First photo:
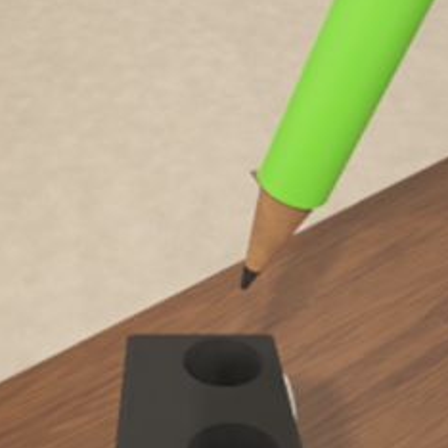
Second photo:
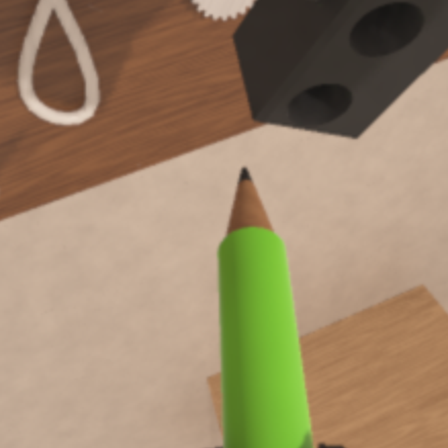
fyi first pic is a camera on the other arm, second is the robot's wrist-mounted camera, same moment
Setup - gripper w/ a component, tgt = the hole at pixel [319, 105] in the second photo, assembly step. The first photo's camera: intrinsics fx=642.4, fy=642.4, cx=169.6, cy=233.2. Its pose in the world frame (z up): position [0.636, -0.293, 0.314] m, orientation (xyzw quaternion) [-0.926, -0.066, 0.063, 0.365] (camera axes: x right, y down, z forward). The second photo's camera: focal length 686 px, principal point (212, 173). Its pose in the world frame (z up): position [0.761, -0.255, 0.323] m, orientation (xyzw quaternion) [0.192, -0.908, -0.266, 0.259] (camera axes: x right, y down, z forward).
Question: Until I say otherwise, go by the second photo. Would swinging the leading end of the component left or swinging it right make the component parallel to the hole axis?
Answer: Left
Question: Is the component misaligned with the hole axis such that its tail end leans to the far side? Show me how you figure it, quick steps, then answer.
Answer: If it were straight, the component would be seen about 58° from end-on
It's seen about 38° from end-on
Its tail end leans 58 - 38 = 20° to the near side, so its leading end points to the far side
=> No
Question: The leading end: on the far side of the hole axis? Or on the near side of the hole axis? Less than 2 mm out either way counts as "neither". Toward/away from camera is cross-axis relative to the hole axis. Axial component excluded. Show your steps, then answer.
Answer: The second photo: leading end at (244, 168), hole at (319, 105)
The first photo: leading end at (243, 288), hole at (222, 361)
Let g be the gap along the axis, d the offset away from the second photo's camera, and s the offset to the right in the second photo
s ≈ -26.9 mm
In the second photo it looks 11.8 mm out along the axis: 0.82 g + 0.57 d + 0.05 s = 11.8
In the first photo it looks 5.0 mm across the axis (right is positive): -0.71 d - 0.71 s = 5.0
Solving: g = 2.2 mm, d = 19.9 mm
=> Far side
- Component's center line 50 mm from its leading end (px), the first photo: (312, 144)
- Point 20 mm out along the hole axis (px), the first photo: (225, 290)
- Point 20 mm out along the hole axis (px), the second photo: (337, 162)
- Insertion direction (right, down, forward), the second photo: [-0.16, -0.83, 0.53]
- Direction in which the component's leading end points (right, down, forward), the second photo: [-0.02, -0.62, 0.78]
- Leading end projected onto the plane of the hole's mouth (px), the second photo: (243, 163)
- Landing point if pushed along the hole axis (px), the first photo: (242, 293)
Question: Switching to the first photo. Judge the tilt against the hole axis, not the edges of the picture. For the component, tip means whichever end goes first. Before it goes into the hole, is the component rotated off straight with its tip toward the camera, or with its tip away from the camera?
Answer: It's rotated with its tip away from the camera.
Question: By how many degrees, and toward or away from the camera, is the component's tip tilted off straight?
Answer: 12 degrees, away from the camera.
